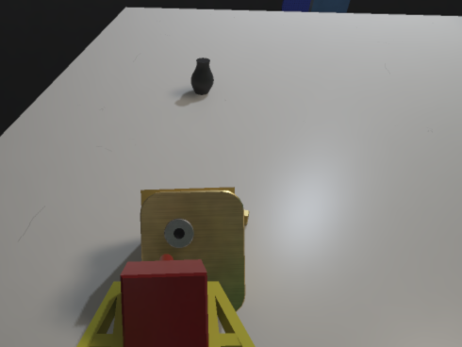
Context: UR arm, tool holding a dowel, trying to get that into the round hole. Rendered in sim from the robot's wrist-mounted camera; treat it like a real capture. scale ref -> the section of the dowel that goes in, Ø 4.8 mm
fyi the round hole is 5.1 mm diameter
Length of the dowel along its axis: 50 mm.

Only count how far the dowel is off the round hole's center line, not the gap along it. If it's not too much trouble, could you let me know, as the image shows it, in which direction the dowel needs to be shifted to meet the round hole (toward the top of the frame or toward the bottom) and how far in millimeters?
Toward the top of the frame, 3.6 mm

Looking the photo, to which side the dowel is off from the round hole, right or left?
Left
